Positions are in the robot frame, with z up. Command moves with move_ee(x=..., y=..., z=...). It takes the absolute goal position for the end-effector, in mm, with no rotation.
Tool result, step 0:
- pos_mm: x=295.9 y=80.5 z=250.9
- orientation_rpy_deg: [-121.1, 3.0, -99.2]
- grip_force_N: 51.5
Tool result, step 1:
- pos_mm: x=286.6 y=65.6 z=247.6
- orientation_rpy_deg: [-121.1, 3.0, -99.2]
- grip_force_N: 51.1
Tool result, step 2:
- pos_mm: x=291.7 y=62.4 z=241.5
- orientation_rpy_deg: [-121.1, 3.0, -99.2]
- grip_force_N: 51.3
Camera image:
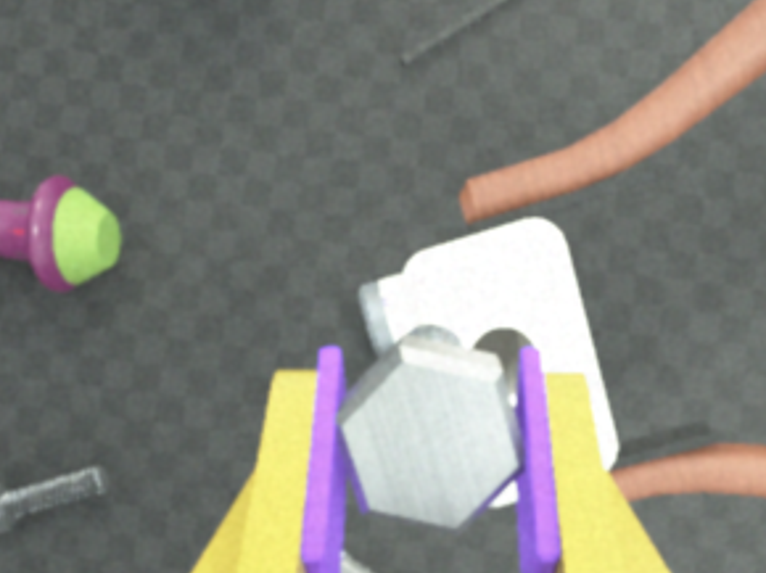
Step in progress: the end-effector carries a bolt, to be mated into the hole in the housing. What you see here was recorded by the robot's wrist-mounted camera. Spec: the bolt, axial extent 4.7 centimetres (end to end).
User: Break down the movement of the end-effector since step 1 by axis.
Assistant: x=5.1 y=-3.2 z=-6.1
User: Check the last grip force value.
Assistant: 51.3 N
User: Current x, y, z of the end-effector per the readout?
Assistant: x=291.7 y=62.4 z=241.5
